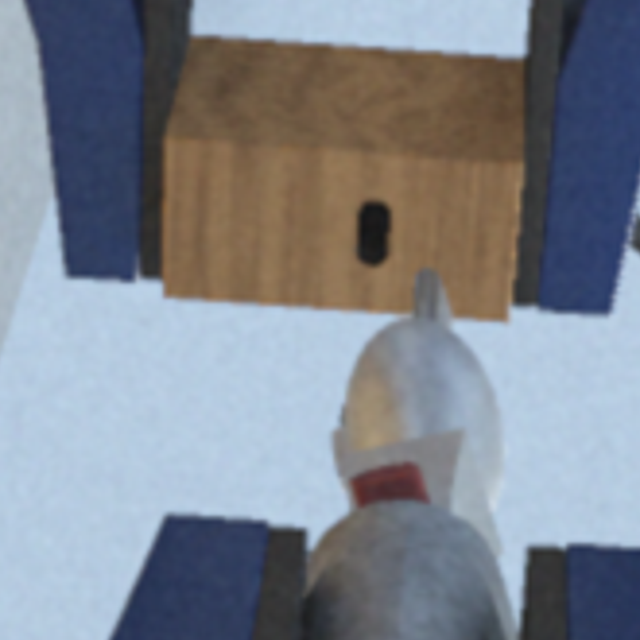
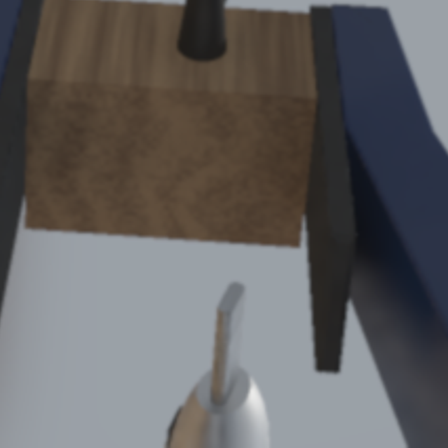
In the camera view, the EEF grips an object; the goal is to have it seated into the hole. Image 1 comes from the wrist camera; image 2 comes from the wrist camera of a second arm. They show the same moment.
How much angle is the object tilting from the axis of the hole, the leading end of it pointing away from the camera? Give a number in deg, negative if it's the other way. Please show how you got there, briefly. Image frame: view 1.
If it were straight, the object would be seen about 32° from end-on
It's seen about 27° from end-on
Its back end leans 32 - 27 = 5° nearer to the camera, so its leading end points further from the camera
Answer: +5
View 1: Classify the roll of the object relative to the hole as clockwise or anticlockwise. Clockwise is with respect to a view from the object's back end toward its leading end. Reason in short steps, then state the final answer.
Across its leading end, its midline runs from (421, 301) to (446, 295)
Matched to the hole, that would run from (421, 297) to (447, 299)
So it's rolled about 19° anticlockwise
Answer: Anticlockwise
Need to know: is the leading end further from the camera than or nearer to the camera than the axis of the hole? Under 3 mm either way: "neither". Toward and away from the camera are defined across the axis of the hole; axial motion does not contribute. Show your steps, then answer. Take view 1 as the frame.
View 1: leading end at (434, 298), hole at (373, 233)
View 2: leading end at (231, 297), hole at (190, 193)
Let g be the gap along the axis, d the offset away from view 1's camera, and s the offset to the right in view 1
s ≈ 4.4 mm
In view 1 it looks 3.8 mm out along the axis: 0.51 g + 0.86 d - 0.02 s = 3.8
In view 2 it looks 8.8 mm out along the axis: 0.77 g - 0.64 d - 0.03 s = 8.8
Solving: g = 10.3 mm, d = -1.6 mm
Answer: neither
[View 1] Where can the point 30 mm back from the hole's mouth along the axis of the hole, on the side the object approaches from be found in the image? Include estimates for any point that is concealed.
(345, 490)
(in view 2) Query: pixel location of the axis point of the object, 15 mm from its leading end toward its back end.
(220, 429)
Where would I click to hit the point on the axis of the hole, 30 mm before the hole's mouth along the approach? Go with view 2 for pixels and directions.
(173, 439)
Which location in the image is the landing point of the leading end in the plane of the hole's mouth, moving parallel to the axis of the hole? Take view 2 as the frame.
(239, 208)
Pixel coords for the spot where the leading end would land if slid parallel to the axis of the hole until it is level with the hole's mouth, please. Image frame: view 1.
(439, 219)
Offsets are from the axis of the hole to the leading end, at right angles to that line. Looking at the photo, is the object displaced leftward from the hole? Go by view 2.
No
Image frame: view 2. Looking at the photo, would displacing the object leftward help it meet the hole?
Yes
